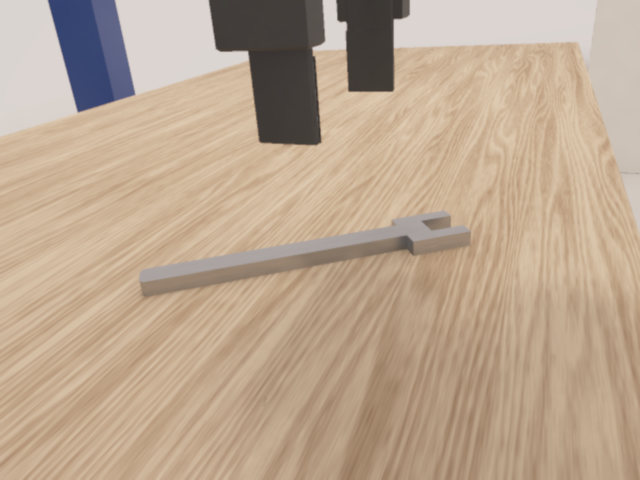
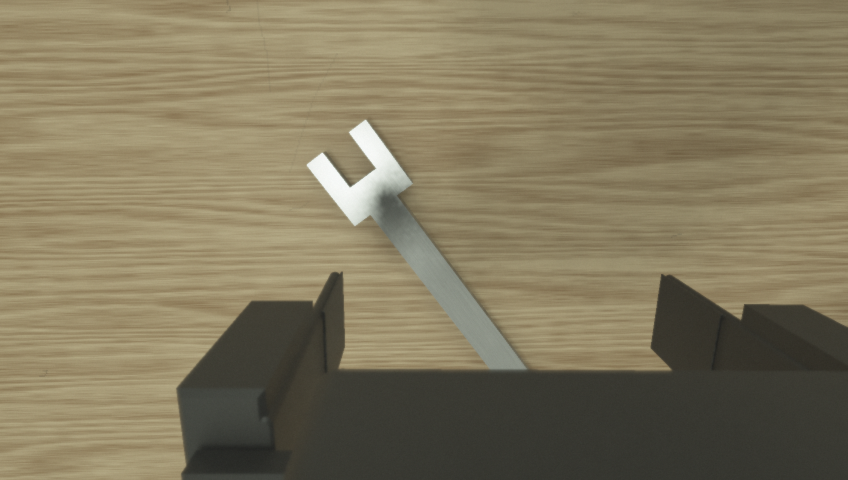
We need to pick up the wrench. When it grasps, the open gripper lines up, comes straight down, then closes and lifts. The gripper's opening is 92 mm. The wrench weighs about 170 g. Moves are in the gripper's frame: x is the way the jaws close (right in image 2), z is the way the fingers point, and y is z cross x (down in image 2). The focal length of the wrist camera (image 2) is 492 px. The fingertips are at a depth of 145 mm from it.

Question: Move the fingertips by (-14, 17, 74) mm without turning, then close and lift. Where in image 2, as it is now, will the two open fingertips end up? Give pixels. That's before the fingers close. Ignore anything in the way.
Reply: (338, 279) and (543, 281)

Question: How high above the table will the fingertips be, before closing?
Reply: 6 mm

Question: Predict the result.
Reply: It's held firmly, and lifts cleanly.

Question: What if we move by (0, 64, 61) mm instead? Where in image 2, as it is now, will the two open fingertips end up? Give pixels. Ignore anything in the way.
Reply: (367, 390) and (572, 390)

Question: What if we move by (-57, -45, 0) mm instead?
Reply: (125, 150) and (469, 154)

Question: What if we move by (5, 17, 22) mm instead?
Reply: (368, 329) and (632, 331)

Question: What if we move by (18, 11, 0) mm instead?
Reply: (405, 344) and (709, 346)

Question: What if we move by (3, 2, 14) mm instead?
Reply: (358, 297) and (642, 299)

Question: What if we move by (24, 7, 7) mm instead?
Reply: (424, 322) and (715, 324)
